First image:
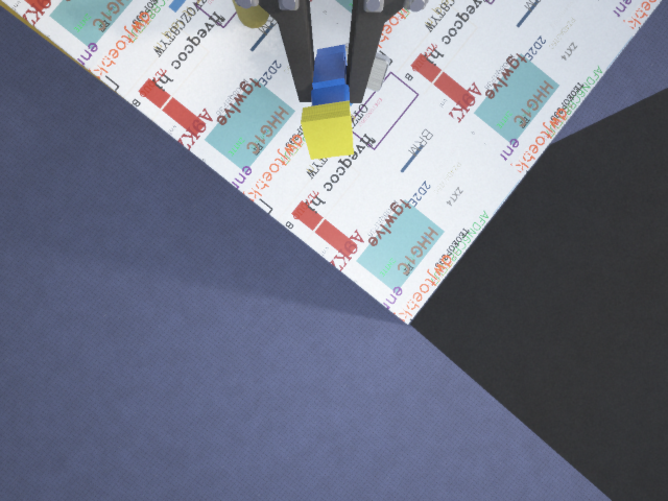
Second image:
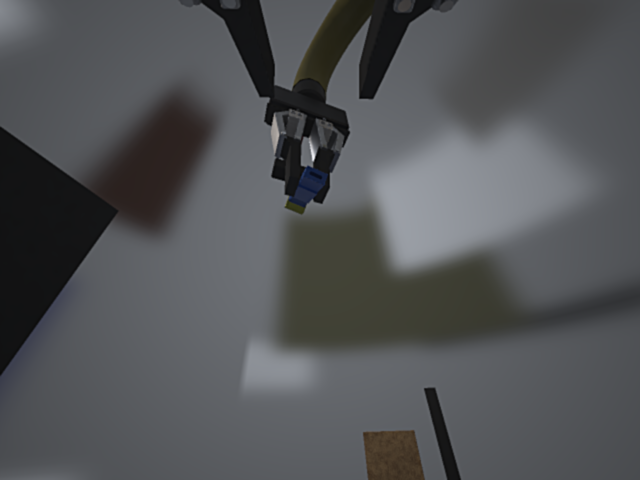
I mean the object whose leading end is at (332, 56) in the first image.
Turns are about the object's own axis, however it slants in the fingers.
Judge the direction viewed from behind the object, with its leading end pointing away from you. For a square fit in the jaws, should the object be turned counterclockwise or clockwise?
clockwise
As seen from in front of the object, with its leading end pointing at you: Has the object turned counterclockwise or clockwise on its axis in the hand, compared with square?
clockwise
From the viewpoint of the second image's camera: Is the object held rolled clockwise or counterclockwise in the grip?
clockwise
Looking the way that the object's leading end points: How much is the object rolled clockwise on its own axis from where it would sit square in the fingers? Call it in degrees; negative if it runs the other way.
-10
